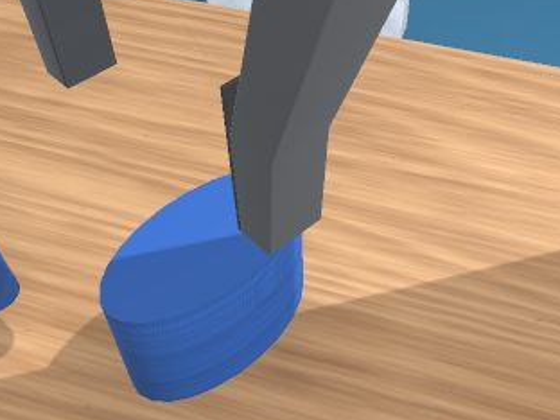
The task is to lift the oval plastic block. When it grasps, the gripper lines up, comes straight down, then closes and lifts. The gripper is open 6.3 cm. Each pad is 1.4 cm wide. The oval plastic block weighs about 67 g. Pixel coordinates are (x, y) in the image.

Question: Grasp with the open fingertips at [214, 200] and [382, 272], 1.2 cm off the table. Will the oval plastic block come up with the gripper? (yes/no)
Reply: no
